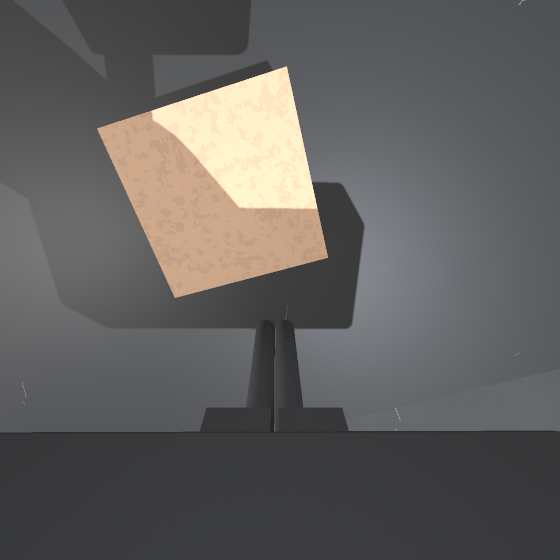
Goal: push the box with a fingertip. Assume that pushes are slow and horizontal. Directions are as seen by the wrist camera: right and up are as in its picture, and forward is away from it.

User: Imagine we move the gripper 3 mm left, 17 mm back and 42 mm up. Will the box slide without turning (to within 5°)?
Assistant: No.

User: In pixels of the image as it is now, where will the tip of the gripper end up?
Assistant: (268, 241)

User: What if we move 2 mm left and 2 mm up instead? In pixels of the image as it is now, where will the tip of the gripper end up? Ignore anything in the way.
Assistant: (270, 324)
